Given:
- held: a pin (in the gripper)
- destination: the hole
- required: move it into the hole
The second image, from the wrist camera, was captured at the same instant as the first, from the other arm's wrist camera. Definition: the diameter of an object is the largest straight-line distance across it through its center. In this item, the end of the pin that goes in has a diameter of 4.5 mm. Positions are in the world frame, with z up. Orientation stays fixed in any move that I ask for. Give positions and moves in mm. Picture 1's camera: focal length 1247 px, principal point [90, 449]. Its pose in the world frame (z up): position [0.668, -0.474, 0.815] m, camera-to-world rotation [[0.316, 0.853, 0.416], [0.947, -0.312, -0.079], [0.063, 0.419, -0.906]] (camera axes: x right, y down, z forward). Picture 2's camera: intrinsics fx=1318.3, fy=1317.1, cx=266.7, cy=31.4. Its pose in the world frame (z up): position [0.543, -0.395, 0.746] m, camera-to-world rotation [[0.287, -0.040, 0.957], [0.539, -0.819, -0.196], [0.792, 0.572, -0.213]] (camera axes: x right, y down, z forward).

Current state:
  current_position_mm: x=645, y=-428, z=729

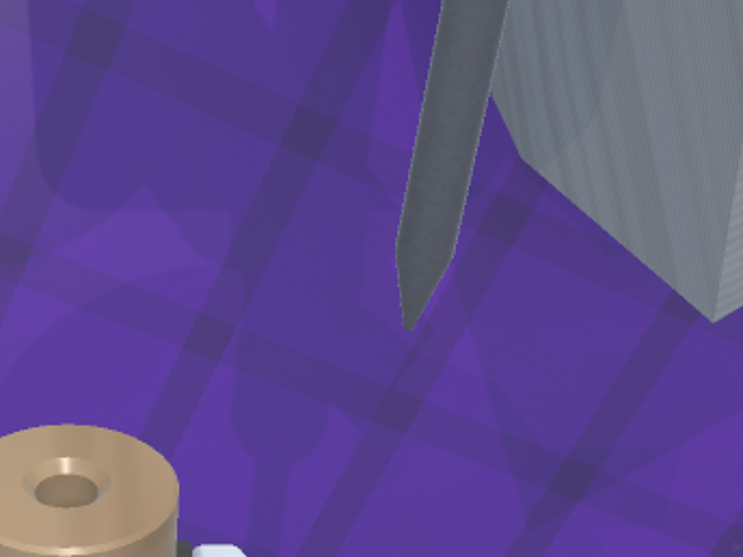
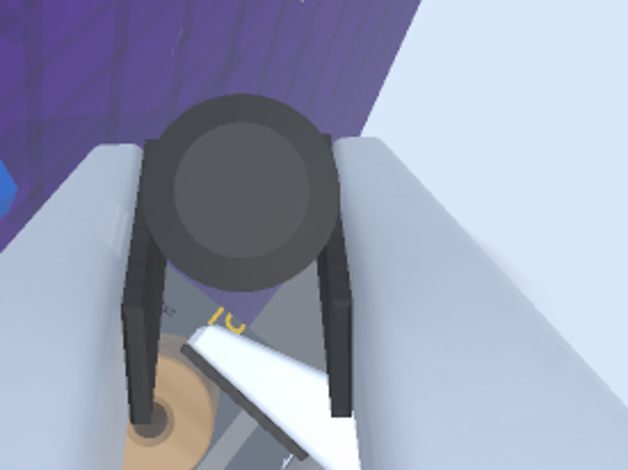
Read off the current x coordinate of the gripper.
645

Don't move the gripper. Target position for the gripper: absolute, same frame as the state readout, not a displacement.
x=645, y=-428, z=729

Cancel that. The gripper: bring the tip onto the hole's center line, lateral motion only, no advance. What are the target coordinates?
x=637, y=-455, z=735
